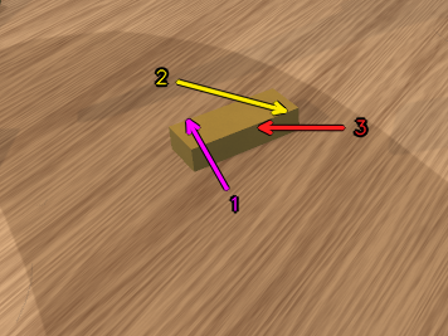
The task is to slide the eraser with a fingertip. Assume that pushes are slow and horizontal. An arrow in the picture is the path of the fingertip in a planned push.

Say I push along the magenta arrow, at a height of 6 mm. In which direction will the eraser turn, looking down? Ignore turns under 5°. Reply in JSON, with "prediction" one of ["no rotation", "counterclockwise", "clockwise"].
{"prediction": "clockwise"}
